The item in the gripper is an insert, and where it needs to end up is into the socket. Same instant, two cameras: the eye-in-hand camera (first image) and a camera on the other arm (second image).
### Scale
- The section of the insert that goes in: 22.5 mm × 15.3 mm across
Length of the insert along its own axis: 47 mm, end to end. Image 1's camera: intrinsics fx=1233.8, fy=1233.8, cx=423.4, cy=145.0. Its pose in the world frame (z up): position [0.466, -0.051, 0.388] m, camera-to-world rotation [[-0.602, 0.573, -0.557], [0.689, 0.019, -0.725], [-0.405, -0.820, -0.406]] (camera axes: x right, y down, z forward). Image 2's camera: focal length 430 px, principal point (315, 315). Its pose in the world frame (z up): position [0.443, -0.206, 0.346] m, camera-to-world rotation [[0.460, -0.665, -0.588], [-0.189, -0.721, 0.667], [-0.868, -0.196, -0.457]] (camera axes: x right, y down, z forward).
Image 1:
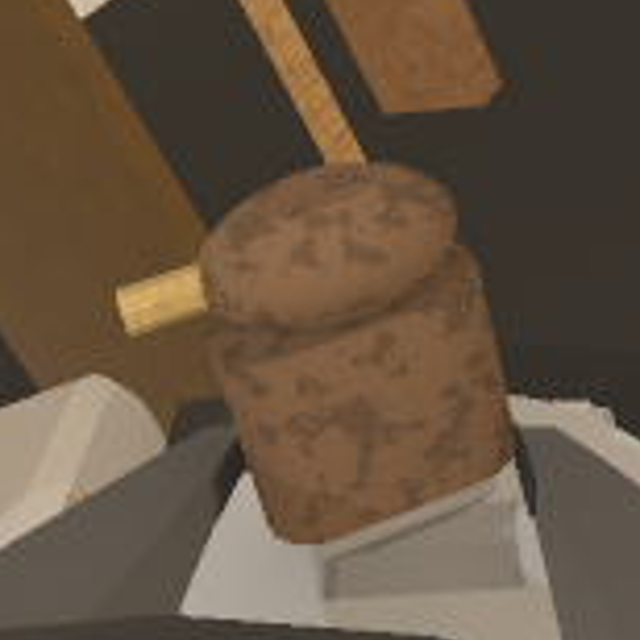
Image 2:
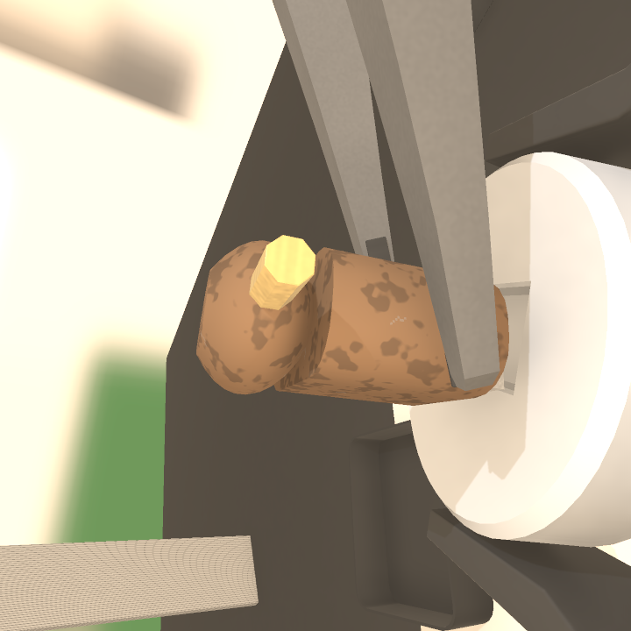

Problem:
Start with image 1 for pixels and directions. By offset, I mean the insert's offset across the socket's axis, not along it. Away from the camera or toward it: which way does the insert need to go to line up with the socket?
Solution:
toward
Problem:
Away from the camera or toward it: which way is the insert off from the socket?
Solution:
away
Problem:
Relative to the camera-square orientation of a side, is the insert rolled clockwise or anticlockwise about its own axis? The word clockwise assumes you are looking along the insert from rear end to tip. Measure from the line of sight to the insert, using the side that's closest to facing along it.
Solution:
anticlockwise
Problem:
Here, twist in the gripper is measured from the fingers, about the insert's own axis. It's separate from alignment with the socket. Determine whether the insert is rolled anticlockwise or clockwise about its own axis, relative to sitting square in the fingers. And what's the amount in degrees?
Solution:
18° anticlockwise
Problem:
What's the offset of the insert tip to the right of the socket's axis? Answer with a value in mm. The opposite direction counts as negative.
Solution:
-2.0
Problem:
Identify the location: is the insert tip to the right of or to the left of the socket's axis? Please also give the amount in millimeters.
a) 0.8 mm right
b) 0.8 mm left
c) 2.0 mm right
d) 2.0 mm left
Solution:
d
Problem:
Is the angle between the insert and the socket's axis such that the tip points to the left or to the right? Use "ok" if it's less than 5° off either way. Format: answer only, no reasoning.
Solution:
right
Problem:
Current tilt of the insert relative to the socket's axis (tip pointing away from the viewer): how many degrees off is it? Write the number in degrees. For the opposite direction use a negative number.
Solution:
0
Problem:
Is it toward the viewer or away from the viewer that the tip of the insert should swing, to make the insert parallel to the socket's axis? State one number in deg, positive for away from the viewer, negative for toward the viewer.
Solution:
0
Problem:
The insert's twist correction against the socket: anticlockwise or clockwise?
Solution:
The twist correction is clockwise.
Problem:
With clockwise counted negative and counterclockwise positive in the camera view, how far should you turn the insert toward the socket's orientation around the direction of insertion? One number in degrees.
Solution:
-18°
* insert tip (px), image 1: (403, 518)
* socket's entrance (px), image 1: (421, 543)
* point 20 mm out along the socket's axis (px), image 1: (409, 409)
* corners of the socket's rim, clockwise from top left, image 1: (332, 507), (511, 495), (520, 584), (323, 596)
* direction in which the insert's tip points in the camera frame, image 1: [0.21, 0.90, 0.38]
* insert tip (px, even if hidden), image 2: (478, 354)
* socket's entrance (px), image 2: (480, 333)
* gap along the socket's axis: 1.0 mm
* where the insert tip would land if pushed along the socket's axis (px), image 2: (484, 355)
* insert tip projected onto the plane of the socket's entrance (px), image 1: (403, 524)
